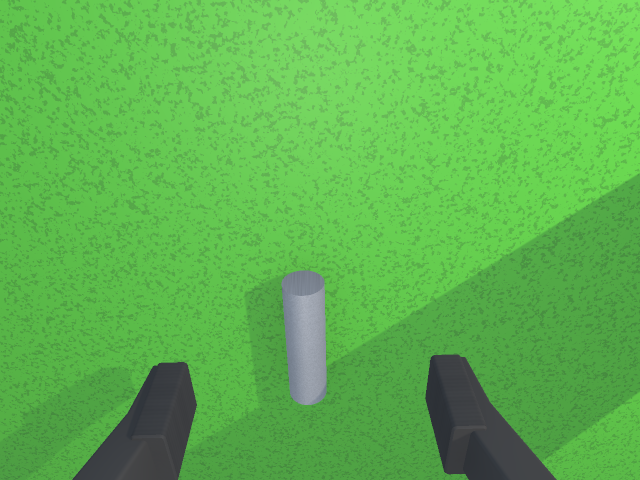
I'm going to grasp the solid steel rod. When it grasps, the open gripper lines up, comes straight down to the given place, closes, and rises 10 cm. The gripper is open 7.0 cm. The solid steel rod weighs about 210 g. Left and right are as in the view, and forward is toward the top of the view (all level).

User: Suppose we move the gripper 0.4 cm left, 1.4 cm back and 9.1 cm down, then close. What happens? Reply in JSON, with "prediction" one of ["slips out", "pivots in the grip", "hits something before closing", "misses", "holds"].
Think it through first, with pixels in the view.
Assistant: Open fingertips: (229, 257) and (375, 253)
Their height above the table: 0.9 cm
Way in: clear.
Between the pads: nothing. They close 0.7 cm to the side of it.
Answer: {"prediction": "misses"}

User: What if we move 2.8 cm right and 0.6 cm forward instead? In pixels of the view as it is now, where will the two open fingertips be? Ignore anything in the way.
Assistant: (286, 369) and (525, 362)

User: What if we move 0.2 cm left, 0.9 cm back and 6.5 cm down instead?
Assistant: (222, 280) and (387, 275)

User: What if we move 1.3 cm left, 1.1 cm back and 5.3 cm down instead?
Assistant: (193, 301) and (365, 296)

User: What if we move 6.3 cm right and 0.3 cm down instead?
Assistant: (403, 374) and (632, 368)

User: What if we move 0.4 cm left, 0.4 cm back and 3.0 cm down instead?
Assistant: (201, 325) and (397, 320)

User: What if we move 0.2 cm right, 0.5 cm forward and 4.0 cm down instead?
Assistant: (221, 288) and (412, 283)

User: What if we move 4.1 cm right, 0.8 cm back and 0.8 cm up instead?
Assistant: (331, 423) and (568, 416)

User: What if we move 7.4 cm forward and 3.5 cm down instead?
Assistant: (183, 102) and (431, 96)
